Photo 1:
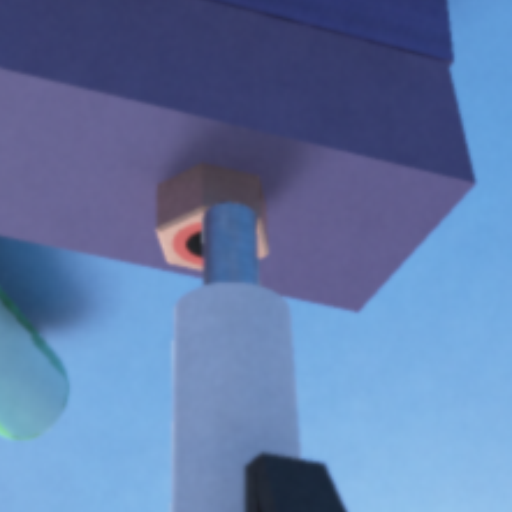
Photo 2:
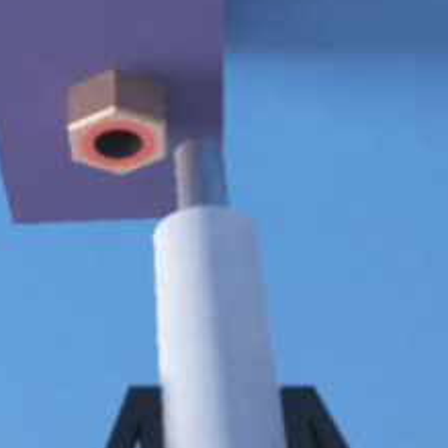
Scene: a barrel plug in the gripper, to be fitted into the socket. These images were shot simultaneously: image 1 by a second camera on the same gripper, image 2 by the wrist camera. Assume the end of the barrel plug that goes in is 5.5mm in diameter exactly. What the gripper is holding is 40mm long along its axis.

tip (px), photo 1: [229, 212]
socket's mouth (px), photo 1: [213, 244]
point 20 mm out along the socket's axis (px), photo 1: [216, 431]
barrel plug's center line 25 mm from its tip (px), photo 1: [236, 469]
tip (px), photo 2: [198, 147]
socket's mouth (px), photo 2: [118, 144]
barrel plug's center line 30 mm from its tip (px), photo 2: [222, 427]
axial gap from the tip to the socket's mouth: 2.2 mm
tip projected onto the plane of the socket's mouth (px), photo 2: [197, 131]
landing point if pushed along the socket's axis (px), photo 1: [228, 193]

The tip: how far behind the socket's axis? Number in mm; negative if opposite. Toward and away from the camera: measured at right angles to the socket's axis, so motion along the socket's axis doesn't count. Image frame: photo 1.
-9.3

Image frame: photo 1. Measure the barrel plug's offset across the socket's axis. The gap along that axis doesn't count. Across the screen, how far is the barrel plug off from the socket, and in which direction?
1.8 mm to the right

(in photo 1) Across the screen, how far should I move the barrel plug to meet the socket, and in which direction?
1.8 mm to the left

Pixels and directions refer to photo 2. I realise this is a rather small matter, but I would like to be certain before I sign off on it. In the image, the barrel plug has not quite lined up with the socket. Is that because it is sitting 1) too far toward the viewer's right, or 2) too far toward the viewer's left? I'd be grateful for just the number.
1

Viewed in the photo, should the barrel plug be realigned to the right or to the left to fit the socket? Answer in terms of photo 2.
Left
